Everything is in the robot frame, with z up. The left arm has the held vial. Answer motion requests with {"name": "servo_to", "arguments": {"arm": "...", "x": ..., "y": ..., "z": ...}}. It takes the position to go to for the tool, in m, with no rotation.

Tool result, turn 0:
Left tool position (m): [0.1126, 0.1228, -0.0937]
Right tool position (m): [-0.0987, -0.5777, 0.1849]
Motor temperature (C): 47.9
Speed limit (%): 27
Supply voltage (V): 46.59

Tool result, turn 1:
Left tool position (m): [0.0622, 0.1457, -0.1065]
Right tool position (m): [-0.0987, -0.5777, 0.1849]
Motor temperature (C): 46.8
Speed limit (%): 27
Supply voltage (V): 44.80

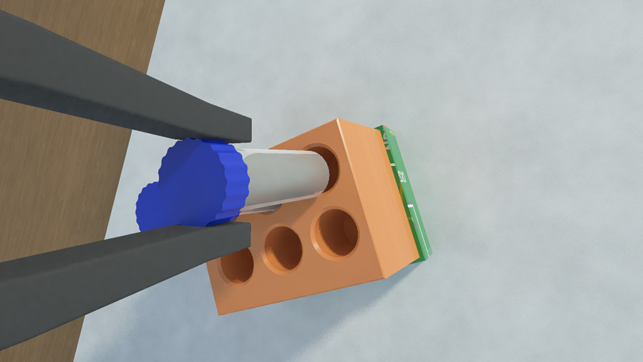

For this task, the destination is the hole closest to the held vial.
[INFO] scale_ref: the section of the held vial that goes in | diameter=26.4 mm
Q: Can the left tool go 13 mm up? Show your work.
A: Now at [0.0622, 0.1457, -0.1065]
Move by [0.0000, 0.0000, 0.0130]
x: 0.0622 + 0.0000 = 0.0622
y: 0.1457 + 0.0000 = 0.1457
z: -0.1065 + 0.0130 = -0.0935
Answer: {"name": "servo_to", "arguments": {"arm": "left", "x": 0.0622, "y": 0.1457, "z": -0.0935}}
